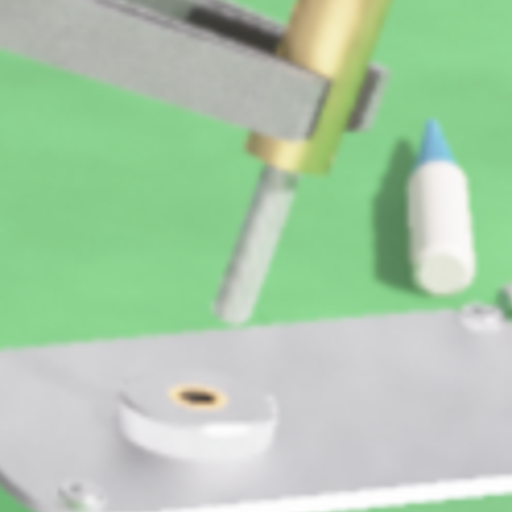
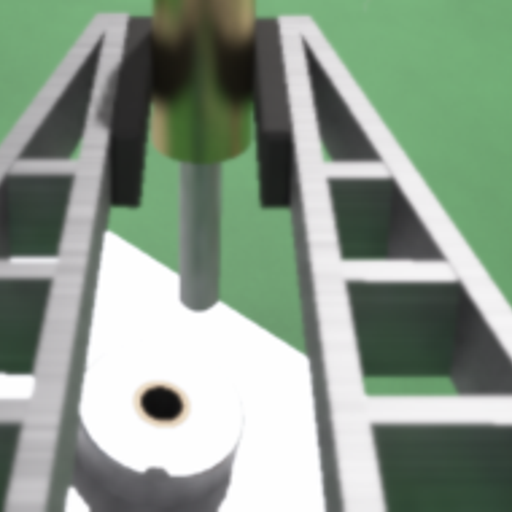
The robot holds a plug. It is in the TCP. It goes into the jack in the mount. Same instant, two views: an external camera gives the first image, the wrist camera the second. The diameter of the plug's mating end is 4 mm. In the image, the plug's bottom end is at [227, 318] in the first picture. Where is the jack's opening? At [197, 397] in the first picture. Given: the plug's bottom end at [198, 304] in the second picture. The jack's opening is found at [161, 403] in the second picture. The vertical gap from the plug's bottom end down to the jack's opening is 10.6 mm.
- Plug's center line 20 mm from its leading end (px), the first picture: [292, 141]
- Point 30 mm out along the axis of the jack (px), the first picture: [243, 136]
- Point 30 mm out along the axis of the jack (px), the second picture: [223, 153]
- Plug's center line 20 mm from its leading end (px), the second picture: [201, 118]
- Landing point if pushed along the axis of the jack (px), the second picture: [178, 385]
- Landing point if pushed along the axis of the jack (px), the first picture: [212, 408]
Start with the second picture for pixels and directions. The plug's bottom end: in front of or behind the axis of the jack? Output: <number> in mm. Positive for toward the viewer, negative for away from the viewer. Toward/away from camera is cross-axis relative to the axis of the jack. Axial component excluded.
-2.8
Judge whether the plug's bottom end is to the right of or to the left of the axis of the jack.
Right
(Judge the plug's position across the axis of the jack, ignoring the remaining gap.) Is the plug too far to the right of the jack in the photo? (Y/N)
Y
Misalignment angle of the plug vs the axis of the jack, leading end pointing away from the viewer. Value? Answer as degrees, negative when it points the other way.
-4
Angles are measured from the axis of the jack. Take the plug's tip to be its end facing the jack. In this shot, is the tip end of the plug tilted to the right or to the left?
It's tilted to the right.
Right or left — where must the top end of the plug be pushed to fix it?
It must be pushed to the right.
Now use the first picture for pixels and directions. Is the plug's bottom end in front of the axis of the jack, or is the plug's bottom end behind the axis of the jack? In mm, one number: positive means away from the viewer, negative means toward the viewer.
-2.5
